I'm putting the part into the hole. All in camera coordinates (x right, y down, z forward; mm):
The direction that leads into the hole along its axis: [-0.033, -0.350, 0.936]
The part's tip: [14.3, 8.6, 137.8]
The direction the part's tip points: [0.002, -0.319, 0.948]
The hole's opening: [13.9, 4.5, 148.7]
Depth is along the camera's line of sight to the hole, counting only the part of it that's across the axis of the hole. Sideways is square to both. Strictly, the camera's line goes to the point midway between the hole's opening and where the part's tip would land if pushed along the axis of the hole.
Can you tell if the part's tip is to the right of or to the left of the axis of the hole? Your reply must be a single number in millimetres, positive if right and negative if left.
0.0
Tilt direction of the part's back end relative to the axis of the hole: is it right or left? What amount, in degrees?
left, 1 deg
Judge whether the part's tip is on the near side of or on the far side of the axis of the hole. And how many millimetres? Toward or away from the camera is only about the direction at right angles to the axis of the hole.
0.0 mm
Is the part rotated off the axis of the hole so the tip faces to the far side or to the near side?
far side
